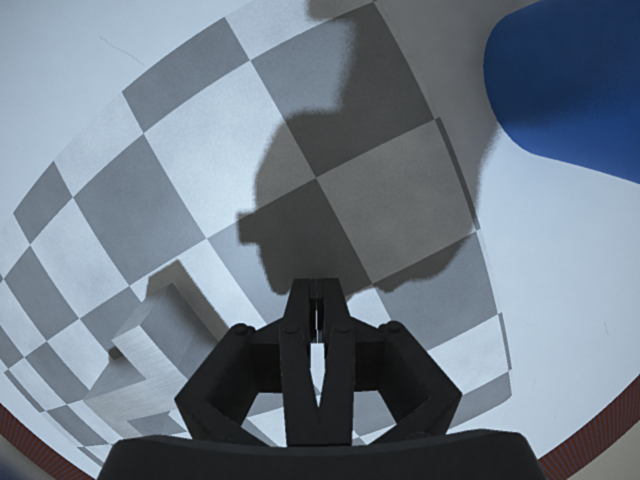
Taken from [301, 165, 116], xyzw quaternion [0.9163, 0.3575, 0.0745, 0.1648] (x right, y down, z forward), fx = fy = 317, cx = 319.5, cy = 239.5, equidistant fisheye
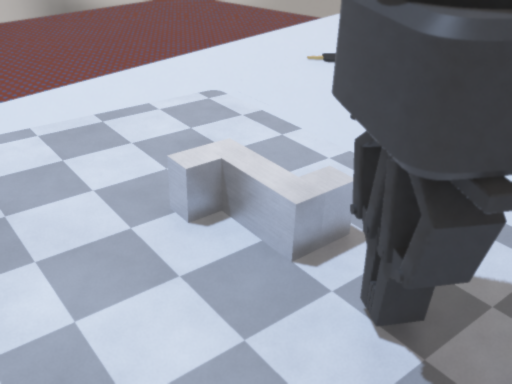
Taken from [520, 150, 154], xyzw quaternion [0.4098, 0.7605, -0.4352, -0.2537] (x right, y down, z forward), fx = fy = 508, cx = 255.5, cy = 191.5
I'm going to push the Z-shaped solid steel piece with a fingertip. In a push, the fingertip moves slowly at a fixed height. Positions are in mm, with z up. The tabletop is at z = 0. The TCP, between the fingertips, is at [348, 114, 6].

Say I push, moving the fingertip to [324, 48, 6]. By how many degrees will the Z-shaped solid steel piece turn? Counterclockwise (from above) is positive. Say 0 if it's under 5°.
0

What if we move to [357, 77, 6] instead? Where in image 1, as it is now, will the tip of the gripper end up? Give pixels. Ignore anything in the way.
[276, 360]
